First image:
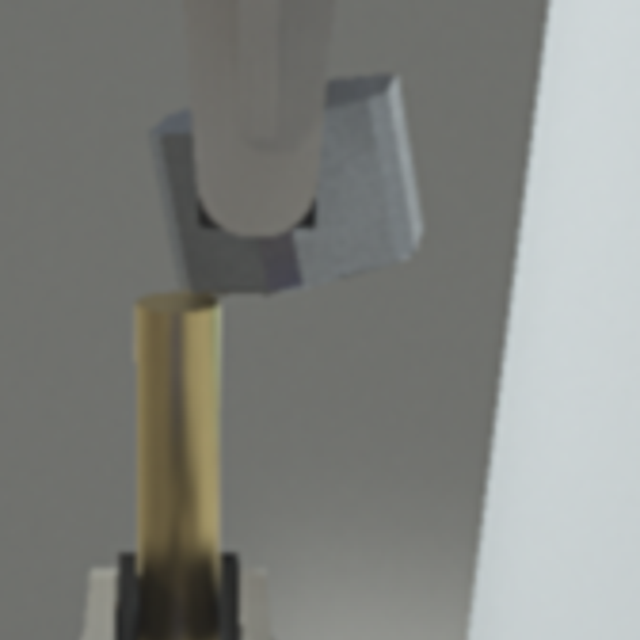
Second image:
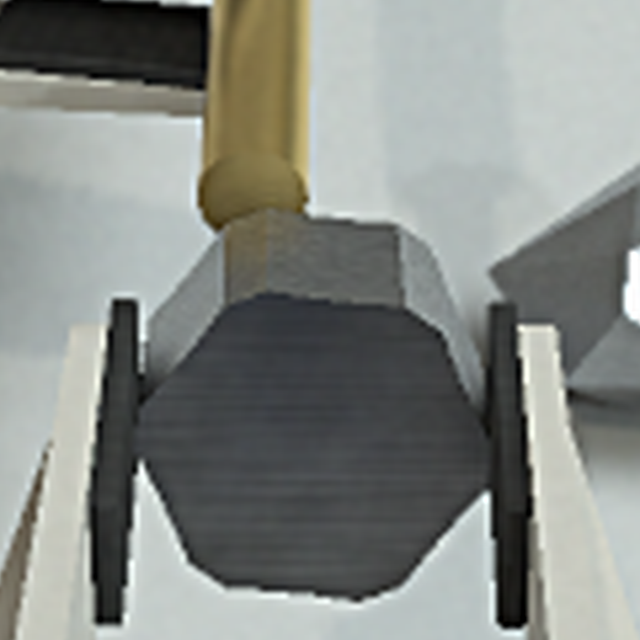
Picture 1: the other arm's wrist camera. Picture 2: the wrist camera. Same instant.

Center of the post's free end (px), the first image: [178, 302]
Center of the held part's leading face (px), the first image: [302, 261]
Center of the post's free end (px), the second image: [252, 198]
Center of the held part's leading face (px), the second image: [311, 356]
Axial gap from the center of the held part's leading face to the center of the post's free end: 3 mm
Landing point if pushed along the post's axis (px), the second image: [312, 333]
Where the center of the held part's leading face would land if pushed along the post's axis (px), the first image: [302, 292]
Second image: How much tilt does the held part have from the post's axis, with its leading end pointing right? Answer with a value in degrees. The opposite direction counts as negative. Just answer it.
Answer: -1
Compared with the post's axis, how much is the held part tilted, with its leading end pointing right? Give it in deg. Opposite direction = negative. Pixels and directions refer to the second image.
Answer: -1
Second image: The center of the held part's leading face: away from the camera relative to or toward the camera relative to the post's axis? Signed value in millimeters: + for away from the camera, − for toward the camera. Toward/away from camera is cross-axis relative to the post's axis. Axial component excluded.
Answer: 11
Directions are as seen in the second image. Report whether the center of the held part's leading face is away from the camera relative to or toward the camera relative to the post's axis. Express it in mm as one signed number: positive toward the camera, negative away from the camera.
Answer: -11
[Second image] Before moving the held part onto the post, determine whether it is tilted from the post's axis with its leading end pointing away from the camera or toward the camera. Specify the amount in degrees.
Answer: Away, 11 degrees
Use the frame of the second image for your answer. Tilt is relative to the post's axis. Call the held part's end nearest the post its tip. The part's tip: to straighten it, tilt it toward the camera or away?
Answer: Toward, by 11°.
